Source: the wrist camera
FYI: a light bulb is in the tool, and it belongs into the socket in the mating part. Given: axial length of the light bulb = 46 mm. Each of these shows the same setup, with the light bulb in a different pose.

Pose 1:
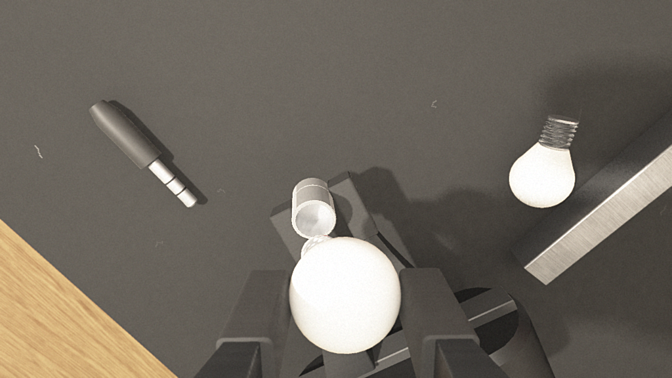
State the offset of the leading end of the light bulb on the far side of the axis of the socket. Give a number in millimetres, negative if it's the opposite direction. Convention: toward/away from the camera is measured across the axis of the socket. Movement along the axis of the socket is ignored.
-0.7
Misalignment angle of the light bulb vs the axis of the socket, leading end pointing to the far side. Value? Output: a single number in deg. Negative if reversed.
+13
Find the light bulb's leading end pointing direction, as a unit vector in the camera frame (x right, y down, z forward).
[-0.24, -0.16, 0.96]
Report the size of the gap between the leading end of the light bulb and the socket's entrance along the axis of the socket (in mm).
24.7

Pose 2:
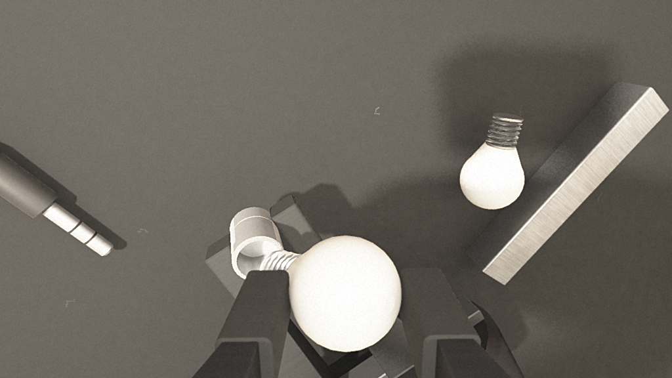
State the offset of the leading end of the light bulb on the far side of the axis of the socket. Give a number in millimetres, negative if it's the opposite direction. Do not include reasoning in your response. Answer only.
-0.1
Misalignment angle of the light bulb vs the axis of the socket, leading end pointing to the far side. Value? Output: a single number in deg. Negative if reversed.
+14
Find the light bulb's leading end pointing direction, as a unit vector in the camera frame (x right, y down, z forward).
[-0.70, -0.01, 0.71]
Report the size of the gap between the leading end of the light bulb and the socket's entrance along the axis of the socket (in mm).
8.7

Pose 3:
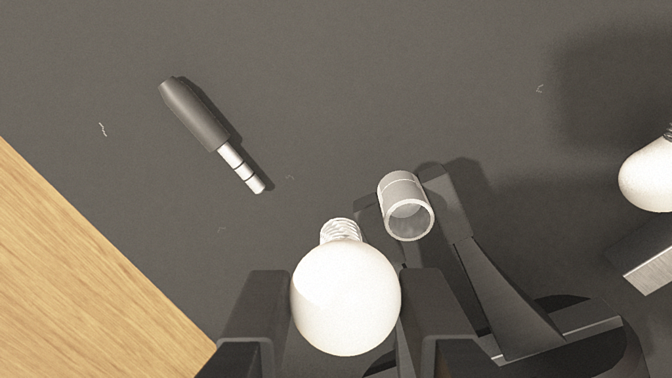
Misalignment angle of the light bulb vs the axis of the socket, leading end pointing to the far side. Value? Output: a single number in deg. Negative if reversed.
+4
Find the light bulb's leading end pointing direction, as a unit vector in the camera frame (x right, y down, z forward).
[-0.03, -0.39, 0.92]
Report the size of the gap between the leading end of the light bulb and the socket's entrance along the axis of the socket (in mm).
7.1

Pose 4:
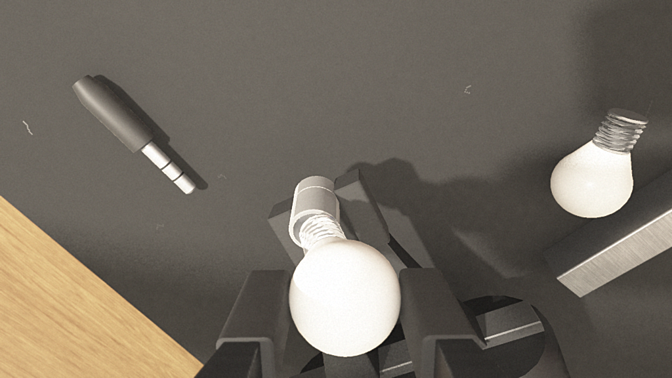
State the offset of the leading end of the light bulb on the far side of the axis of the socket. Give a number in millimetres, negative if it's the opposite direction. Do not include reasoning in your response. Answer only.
-3.7
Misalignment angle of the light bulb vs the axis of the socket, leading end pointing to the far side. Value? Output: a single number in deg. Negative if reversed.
+5
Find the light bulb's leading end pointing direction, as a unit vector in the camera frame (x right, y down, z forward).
[-0.25, -0.44, 0.86]
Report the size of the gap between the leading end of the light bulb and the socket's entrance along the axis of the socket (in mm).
4.6

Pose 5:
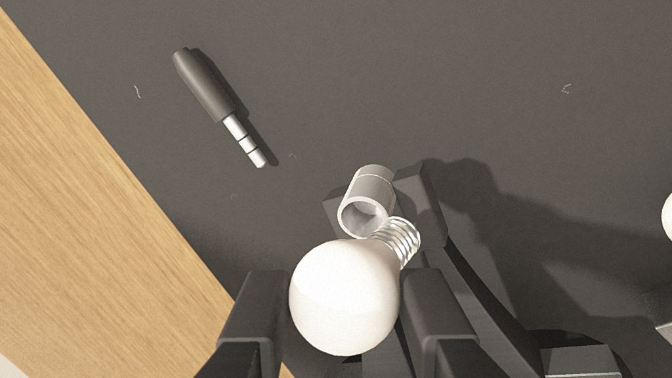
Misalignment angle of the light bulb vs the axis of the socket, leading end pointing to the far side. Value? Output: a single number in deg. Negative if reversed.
-4
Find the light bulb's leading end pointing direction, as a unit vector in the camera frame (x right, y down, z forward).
[0.60, -0.42, 0.68]
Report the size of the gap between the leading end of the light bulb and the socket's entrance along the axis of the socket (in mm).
3.8

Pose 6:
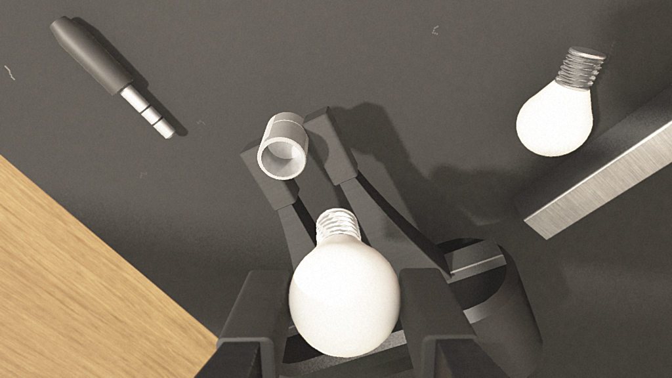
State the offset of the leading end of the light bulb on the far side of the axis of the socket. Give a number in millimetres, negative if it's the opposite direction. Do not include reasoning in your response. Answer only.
+9.2
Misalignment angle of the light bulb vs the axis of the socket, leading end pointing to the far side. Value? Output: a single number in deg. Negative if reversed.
+2
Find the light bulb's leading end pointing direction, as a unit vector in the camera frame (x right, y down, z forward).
[-0.06, -0.52, 0.85]
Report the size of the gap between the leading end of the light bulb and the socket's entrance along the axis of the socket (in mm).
22.7

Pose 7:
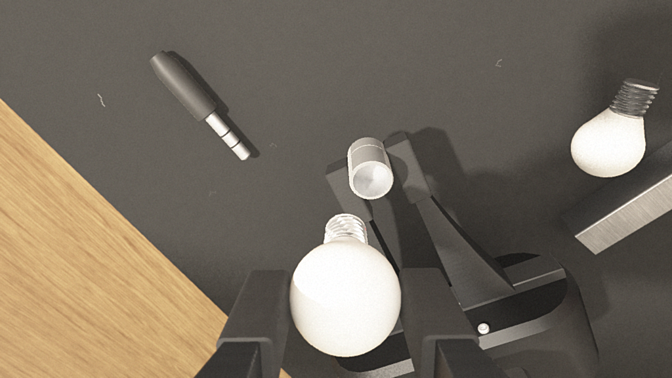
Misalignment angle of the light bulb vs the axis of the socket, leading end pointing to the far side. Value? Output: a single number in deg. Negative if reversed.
+5
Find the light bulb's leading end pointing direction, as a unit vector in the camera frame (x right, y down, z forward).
[0.03, -0.44, 0.90]
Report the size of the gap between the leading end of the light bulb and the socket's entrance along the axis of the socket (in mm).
30.4

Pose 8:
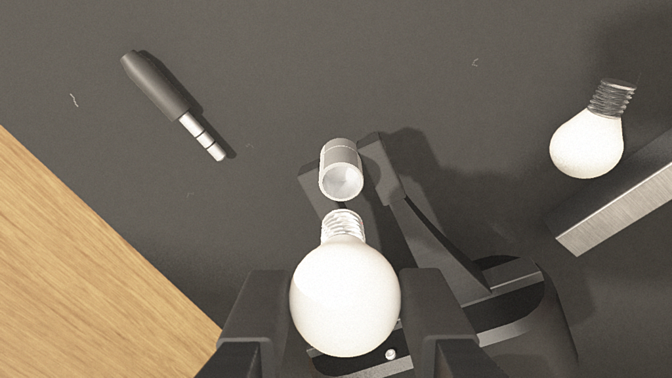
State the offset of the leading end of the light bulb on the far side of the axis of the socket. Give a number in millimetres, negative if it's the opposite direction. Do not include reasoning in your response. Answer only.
0.0
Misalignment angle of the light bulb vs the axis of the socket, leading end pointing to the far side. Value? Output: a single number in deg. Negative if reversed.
0
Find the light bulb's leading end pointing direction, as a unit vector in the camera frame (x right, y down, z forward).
[-0.01, -0.51, 0.86]
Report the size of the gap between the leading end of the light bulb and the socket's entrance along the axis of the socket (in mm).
27.6
